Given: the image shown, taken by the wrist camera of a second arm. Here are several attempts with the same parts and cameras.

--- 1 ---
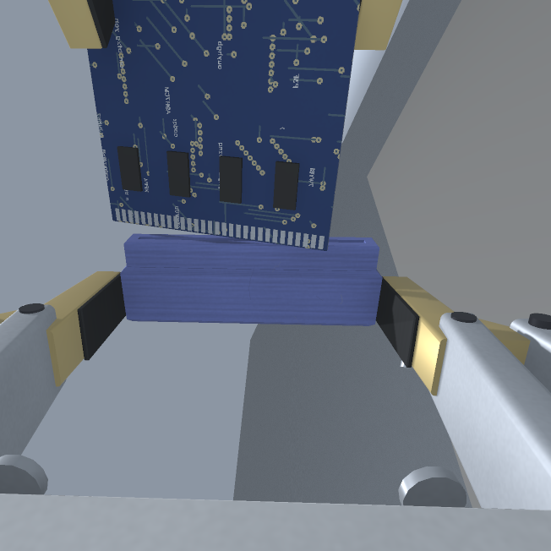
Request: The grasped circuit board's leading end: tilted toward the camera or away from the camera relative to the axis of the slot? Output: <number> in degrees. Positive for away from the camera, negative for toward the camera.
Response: +5
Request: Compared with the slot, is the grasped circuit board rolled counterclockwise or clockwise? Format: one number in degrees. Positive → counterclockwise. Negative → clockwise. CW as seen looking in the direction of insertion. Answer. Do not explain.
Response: -15
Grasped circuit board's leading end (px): (214, 234)

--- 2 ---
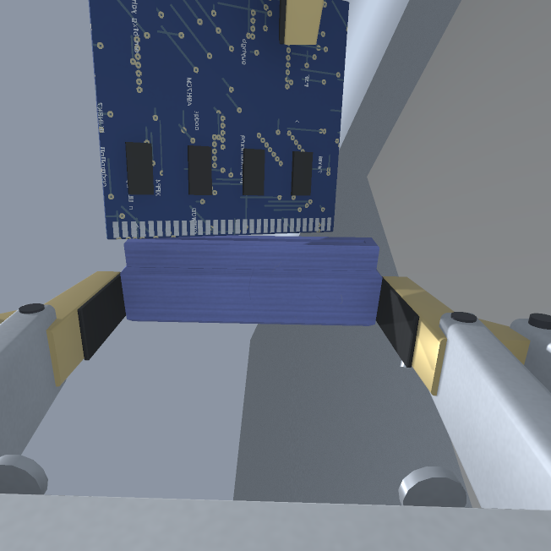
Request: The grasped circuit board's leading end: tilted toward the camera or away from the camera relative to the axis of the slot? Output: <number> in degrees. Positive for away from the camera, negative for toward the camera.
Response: -10
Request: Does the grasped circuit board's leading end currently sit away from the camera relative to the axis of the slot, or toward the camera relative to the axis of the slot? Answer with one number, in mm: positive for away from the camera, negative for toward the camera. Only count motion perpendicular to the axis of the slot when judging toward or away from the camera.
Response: -6.4
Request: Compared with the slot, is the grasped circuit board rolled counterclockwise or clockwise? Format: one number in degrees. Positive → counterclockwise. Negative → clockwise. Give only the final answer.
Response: +26
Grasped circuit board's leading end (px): (232, 235)

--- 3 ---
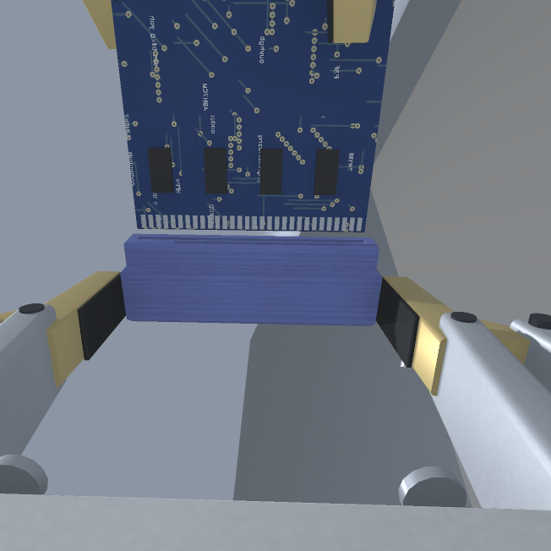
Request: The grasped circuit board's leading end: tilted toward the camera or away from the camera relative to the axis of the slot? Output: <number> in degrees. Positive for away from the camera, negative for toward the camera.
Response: 0
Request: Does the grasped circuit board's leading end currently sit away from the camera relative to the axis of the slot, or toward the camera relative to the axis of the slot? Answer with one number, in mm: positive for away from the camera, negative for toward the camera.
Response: +0.2
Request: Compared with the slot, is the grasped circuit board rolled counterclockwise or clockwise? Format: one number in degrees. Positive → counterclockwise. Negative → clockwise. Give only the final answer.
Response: 0
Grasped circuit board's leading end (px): (250, 229)

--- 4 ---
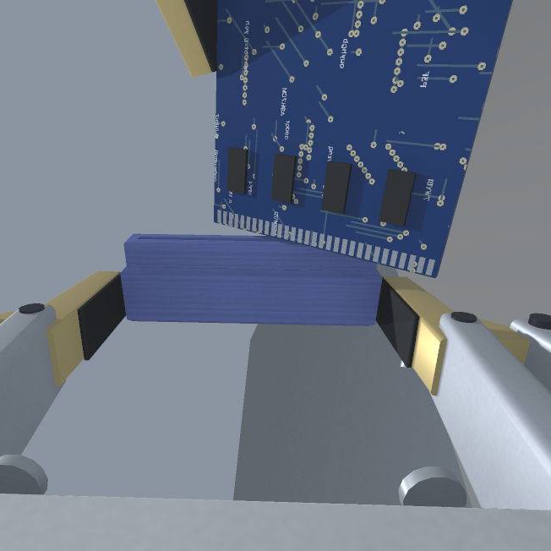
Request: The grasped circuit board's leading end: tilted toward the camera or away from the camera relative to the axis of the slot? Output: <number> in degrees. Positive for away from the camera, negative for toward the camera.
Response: 0
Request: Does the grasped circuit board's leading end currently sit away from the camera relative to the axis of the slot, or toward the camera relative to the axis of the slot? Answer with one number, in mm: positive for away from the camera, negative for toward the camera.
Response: -8.2
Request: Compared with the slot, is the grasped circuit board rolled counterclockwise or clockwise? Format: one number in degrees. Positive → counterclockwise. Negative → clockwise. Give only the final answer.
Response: -33
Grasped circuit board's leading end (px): (310, 245)

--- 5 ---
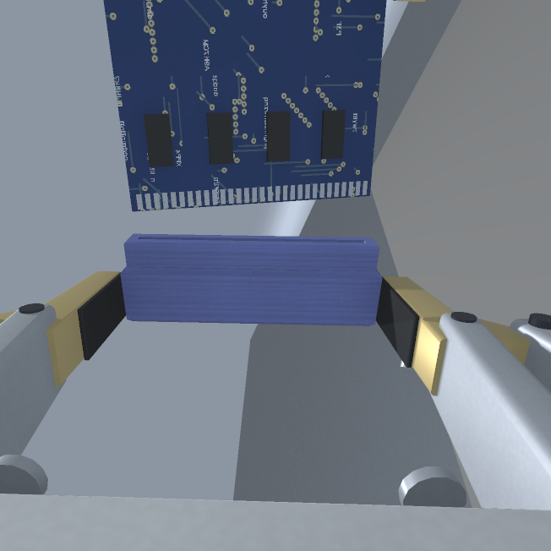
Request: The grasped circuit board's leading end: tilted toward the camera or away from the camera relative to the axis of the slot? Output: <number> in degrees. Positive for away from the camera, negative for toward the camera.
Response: -3
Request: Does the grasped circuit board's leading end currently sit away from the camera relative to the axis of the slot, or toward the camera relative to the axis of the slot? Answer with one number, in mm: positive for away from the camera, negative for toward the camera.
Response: -4.4
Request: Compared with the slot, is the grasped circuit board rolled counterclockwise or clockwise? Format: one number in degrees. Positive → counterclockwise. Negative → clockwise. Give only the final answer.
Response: +15
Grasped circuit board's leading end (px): (257, 203)
